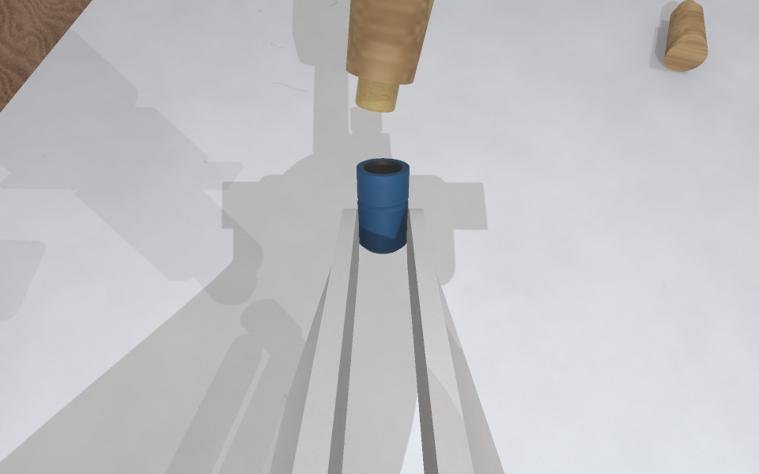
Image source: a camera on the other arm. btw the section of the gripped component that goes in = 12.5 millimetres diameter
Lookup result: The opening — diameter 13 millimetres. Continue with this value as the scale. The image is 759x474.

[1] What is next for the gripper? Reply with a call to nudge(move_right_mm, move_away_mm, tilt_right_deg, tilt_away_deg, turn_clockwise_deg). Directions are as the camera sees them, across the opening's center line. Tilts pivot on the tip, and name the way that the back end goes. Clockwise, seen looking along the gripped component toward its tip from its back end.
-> nudge(2.5, -1.1, -10, 2, 0)
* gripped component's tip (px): x=375, y=106
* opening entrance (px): x=382, y=166
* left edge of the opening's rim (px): x=363, y=166
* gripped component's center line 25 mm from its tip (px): x=389, y=17
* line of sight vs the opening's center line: 70°
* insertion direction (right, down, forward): [0.00, 0.87, 0.49]
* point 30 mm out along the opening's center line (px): x=382, y=69
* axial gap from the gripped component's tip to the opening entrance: 19 mm
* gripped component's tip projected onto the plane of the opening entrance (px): x=375, y=165
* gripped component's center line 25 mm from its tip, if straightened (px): x=374, y=15
